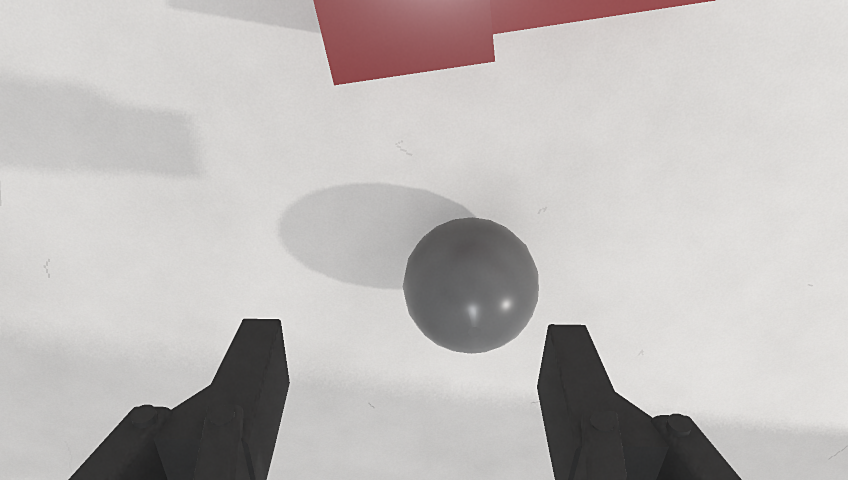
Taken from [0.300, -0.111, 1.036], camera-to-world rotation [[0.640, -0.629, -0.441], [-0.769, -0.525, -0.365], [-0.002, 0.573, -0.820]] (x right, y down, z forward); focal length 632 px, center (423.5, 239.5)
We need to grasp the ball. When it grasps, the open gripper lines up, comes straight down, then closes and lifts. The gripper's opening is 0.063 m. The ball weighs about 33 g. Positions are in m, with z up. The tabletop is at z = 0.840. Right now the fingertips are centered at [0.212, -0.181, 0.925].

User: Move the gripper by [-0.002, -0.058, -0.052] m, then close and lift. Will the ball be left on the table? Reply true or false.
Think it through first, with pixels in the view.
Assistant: Open fingertips: [452, 325] and [633, 328]
Their height above the table: 0.033 m
Way in: a finger hits the ball at [454, 328].
Answer: true

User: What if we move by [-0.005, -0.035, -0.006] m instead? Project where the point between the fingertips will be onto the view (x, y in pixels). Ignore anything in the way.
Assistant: [499, 409]

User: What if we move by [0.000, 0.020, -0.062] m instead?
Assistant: [367, 183]

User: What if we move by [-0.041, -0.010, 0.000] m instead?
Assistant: [350, 452]

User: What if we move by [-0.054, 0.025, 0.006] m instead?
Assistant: [206, 442]

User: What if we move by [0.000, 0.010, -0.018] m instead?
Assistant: [384, 287]

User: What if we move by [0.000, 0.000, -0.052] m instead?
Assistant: [416, 234]
